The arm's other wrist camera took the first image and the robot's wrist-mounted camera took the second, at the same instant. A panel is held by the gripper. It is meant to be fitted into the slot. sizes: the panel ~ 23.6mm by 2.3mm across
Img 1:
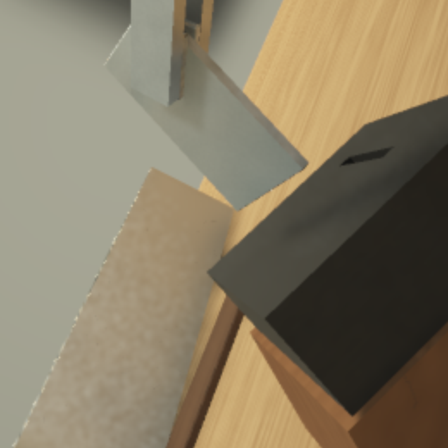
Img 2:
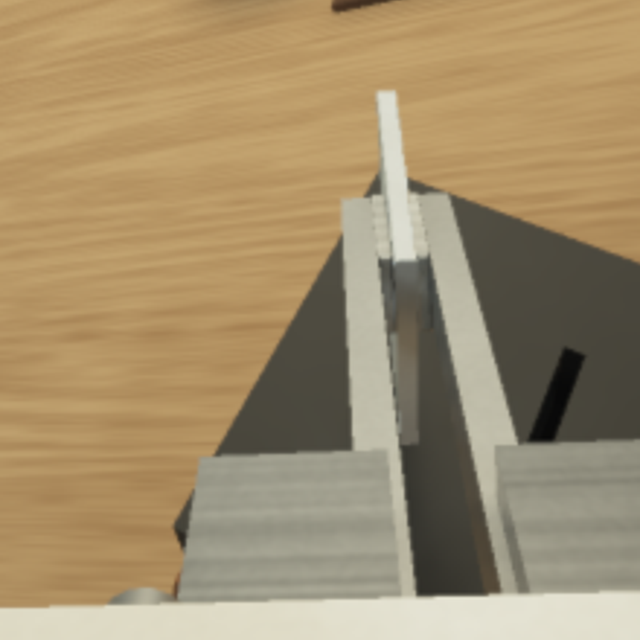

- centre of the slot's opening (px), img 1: (364, 157)
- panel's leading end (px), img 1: (271, 189)
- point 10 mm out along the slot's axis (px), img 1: (330, 121)
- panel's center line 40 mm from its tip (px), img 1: (136, 43)
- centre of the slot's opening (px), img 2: (547, 424)
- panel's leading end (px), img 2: (400, 360)
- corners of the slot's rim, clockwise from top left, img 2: (563, 346), (586, 355), (528, 510), (504, 499)
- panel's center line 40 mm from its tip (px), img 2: (395, 185)
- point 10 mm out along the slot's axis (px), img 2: (553, 389)
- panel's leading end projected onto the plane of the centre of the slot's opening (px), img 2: (401, 390)
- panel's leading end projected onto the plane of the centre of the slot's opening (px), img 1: (301, 222)

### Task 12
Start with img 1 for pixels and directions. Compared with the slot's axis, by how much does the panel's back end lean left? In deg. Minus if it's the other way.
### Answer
0

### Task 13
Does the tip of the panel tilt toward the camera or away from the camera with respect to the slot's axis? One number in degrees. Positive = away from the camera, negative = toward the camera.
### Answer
0

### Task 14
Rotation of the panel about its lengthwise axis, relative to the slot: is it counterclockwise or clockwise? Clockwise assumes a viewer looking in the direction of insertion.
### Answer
counterclockwise

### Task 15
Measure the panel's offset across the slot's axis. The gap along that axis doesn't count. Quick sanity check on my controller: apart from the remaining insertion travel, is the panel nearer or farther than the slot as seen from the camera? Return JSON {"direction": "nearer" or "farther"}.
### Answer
{"direction": "nearer"}

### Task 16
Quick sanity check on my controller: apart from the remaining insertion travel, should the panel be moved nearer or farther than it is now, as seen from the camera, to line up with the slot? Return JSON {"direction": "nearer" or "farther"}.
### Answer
{"direction": "farther"}

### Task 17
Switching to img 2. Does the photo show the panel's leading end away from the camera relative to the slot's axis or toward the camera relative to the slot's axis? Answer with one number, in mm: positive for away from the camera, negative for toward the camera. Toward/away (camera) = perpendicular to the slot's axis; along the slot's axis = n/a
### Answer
1.6

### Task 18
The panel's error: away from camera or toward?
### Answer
Away from the camera.
